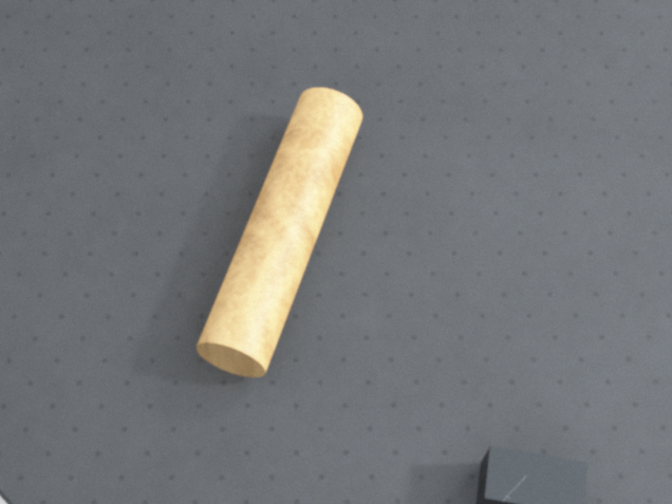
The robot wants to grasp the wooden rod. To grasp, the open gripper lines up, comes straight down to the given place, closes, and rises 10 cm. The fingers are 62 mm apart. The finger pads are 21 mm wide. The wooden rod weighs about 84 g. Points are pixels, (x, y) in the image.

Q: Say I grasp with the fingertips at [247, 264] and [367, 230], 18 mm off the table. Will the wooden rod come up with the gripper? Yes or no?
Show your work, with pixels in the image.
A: Way in: a finger hits the wooden rod at [252, 268].
Answer: No
